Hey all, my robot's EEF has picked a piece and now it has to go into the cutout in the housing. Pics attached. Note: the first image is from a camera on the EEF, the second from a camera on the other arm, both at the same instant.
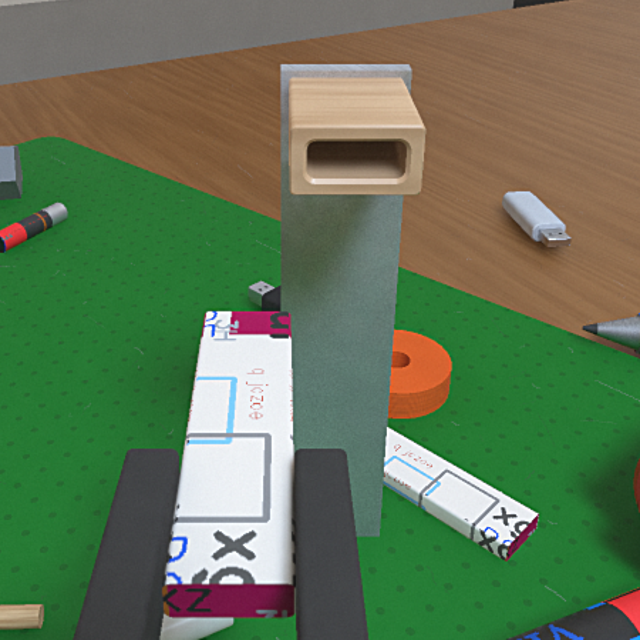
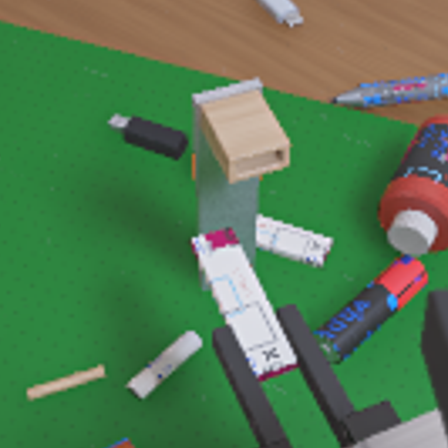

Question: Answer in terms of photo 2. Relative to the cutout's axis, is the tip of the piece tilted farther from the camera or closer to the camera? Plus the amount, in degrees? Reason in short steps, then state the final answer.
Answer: If it were straight, the piece would be seen about 56° from end-on
It's seen about 56° from end-on
Its rear end leans 56 - 56 = 0°
Final answer: 0 degrees
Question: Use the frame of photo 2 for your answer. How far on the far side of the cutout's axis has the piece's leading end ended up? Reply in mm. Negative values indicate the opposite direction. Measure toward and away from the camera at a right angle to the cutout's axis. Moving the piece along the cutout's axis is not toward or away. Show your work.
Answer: Photo 2: tip at [211, 237], cutout at [260, 163]
Photo 1: tip at [247, 324], cutout at [356, 161]
Let g be the gap along the axis, d the offset away from photo 2's camera, and s the offset to the right in photo 2
s ≈ -31.5 mm
In photo 2 it looks 17.7 mm out along the axis: 0.8 g + 0.6 d + 0.03 s = 17.7
In photo 1 it looks 28.6 mm out along the axis: 0.38 g + 0.93 d - 0.05 s = 28.6
Solving: g = 2.2 mm, d = 28.2 mm
Final answer: 28.2
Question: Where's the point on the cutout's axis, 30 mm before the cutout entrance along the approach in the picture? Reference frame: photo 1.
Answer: [371, 229]
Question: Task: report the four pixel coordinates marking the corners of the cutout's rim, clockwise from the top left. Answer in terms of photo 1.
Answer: [307, 142], [408, 142], [405, 180], [306, 180]
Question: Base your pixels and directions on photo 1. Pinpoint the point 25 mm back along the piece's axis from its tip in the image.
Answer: [243, 398]
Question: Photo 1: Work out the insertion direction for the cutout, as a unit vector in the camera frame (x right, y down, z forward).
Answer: [0.00, -0.44, 0.90]
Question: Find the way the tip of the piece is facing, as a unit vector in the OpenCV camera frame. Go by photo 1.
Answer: [0.00, -0.44, 0.90]
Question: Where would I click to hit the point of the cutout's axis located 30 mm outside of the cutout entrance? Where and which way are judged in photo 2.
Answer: [290, 218]
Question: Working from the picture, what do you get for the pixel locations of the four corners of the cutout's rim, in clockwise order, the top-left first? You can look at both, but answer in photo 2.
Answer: [237, 163], [283, 150], [282, 163], [237, 176]
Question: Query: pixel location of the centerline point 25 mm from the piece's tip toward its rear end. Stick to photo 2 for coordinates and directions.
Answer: [232, 282]
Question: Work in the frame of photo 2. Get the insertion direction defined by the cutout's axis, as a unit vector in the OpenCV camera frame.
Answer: [-0.36, -0.63, 0.68]
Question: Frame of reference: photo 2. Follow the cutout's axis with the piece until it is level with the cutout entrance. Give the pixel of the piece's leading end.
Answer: [209, 233]
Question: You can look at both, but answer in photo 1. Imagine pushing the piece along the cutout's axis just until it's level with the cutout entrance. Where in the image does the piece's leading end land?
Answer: [248, 319]
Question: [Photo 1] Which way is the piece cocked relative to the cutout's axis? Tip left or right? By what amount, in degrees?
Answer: 0 degrees
